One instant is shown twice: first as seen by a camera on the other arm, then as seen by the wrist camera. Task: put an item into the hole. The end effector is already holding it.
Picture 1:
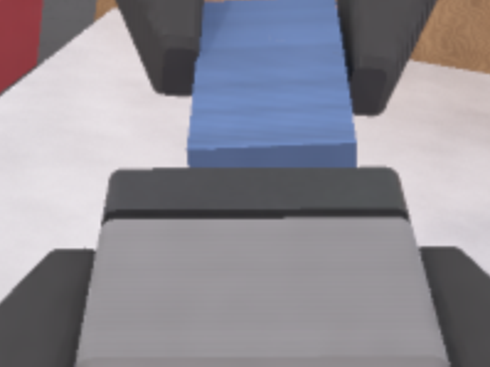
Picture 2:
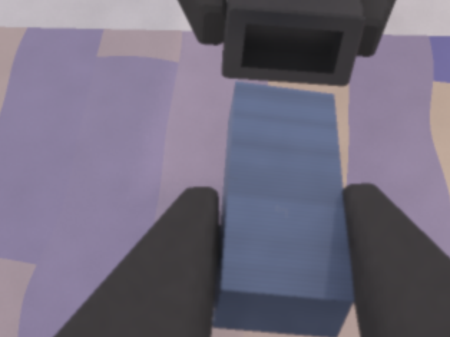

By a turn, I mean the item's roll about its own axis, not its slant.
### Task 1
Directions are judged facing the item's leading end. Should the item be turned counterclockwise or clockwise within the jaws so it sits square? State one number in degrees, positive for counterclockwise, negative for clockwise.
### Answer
-10
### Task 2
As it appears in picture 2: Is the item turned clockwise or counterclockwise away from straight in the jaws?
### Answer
clockwise
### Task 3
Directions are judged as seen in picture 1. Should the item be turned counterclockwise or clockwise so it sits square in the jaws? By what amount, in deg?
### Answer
clockwise, 10°
